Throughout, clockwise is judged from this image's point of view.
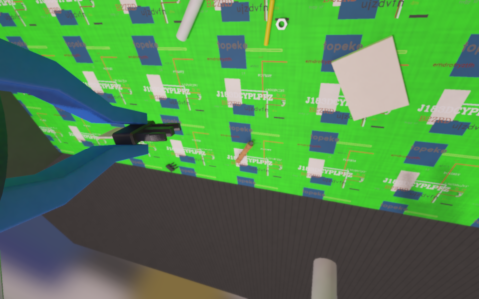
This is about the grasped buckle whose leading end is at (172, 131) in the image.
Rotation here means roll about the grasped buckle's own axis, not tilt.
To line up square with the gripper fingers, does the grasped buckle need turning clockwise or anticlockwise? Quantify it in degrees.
22° clockwise
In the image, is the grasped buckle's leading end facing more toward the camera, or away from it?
Toward
